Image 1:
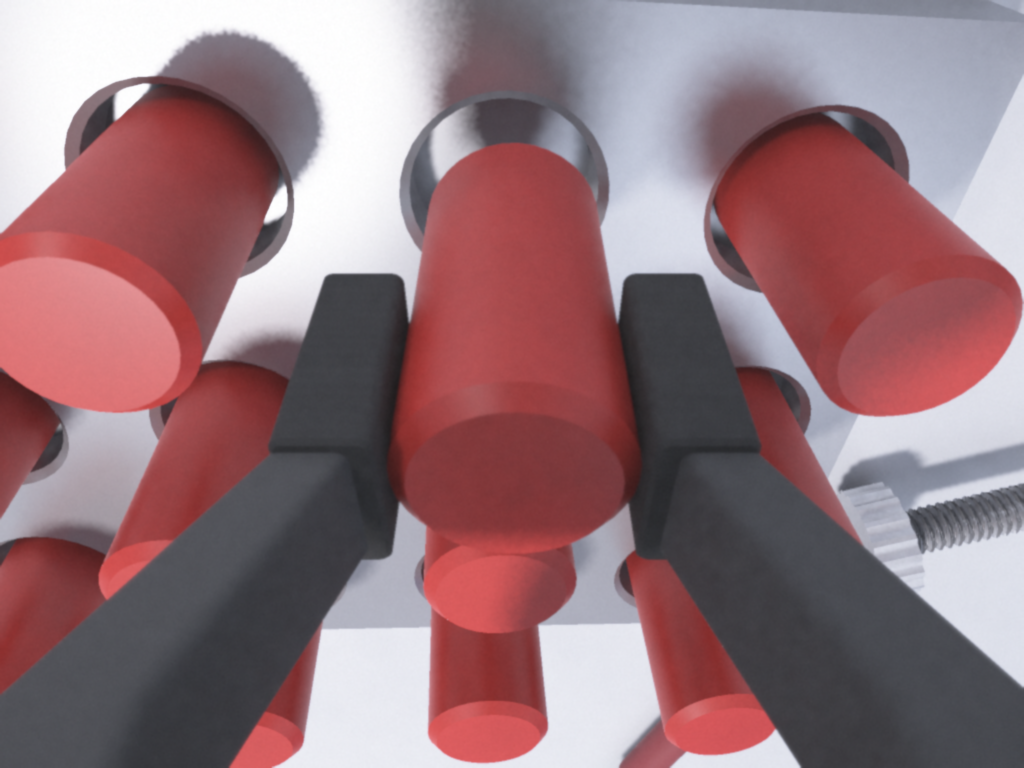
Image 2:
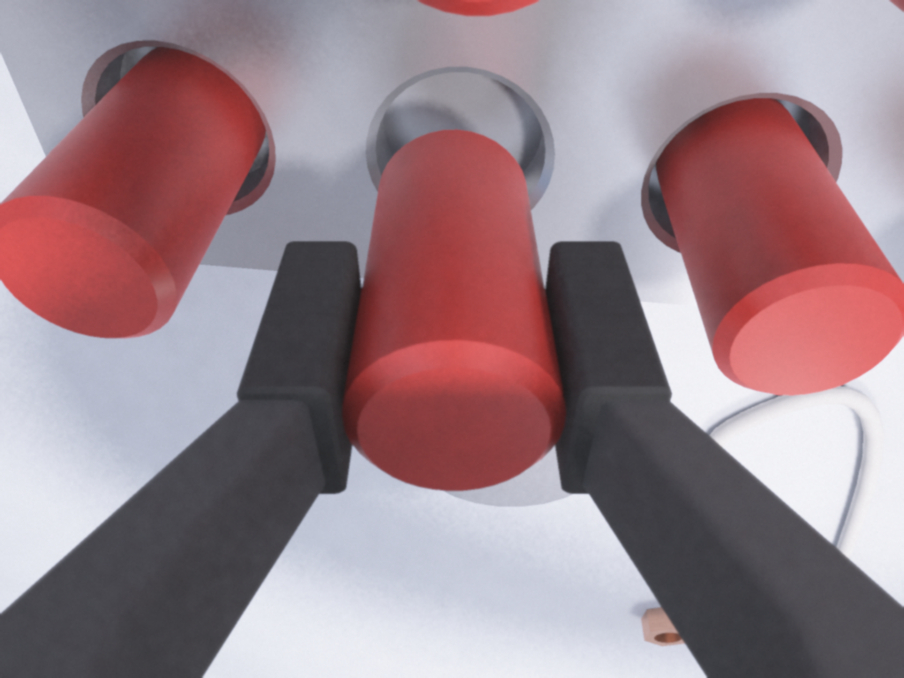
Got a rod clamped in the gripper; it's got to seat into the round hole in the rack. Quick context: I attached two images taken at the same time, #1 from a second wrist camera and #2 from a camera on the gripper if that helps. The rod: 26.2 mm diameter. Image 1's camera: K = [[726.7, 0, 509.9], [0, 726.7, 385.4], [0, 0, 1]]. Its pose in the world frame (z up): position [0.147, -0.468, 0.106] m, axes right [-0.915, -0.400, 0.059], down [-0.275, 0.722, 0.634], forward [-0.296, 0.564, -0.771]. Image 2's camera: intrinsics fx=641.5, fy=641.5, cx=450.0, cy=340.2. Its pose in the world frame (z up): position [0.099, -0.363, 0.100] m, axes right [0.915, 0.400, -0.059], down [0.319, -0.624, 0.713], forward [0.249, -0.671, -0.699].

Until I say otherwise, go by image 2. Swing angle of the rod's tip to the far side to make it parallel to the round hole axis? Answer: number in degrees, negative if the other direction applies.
-3.3
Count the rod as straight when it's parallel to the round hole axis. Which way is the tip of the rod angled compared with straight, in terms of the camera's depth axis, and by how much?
Away from the camera, 3.3°
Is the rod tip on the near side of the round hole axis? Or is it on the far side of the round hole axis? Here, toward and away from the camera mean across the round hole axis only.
Far side
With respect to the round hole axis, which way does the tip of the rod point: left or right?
Left
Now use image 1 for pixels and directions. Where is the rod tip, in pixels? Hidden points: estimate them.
[513, 217]
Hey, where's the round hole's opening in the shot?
[505, 198]
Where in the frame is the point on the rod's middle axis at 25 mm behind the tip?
[513, 314]
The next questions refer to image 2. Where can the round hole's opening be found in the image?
[459, 161]
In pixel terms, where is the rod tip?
[452, 195]
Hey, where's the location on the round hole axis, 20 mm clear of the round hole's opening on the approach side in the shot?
[453, 223]
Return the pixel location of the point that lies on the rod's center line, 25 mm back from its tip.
[453, 280]
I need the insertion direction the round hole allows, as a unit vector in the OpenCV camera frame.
[0.06, -0.71, 0.70]
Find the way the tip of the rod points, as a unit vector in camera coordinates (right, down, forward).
[0.00, -0.68, 0.74]
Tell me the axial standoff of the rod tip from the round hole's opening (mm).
9.6
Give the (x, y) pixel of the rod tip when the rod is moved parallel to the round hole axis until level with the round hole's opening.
[455, 167]
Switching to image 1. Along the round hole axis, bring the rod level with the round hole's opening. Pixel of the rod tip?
[509, 191]
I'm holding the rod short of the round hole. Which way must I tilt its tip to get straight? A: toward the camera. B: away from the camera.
B
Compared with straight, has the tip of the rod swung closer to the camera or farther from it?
closer
